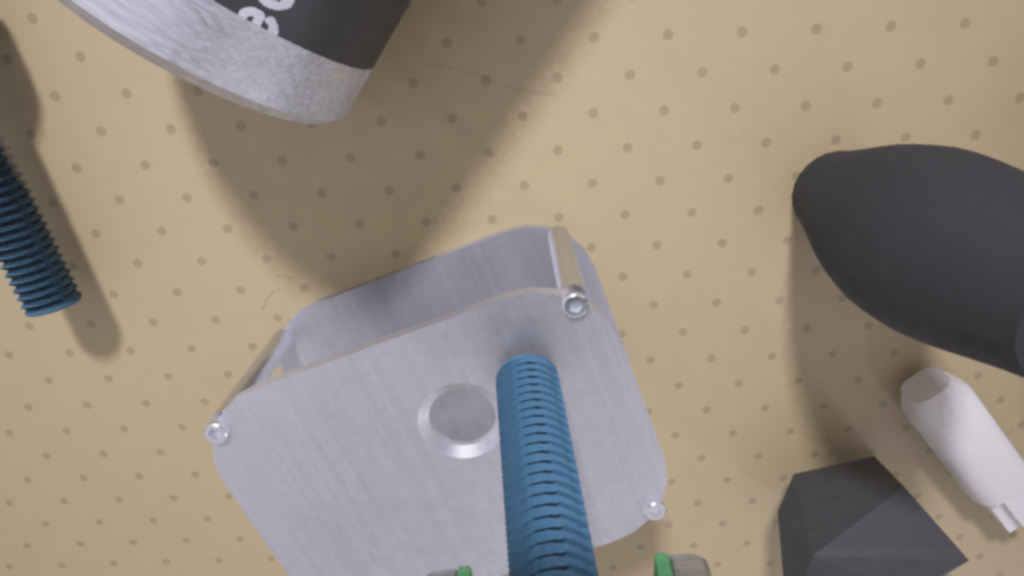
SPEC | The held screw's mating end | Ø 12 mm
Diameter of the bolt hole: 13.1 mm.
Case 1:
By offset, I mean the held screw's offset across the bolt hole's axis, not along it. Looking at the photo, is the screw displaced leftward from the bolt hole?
No

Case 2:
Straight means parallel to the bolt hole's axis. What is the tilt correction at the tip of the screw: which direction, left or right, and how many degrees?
Right, 4°

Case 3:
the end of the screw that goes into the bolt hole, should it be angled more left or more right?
right

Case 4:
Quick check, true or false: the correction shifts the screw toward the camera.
False

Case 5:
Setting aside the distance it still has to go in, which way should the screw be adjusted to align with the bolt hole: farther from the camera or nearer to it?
Farther

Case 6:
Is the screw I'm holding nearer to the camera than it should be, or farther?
It's nearer than it should be.

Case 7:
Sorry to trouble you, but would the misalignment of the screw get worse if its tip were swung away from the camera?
No

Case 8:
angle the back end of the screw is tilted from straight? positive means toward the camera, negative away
-9°

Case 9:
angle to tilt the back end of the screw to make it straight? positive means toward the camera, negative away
+9°
